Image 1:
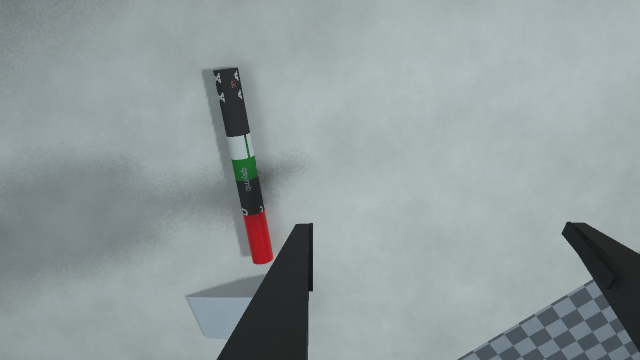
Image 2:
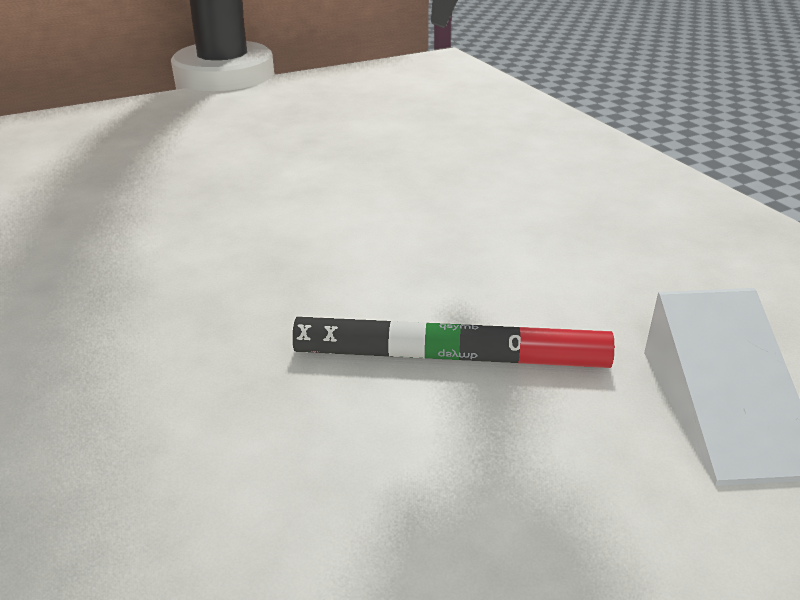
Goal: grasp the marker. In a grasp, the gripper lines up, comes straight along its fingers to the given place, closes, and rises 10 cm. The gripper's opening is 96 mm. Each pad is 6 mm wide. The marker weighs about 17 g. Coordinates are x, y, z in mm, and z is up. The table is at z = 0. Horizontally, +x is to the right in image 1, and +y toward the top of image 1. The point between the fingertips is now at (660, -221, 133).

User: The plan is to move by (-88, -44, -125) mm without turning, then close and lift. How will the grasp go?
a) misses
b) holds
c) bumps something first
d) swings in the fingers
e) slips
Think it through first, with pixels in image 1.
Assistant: Open fingertips: (192, 208) and (325, 208)
Their height above the table: 8 mm
Way in: clear.
The fingers overlap it by 9 mm from their tips.
Width at the pads: 16 mm
Once gripped, the pads press on it about 10° from head-on.
Weight: about 17 g
Center of mass: (245, 172)
The pads can hold that.
Answer: b
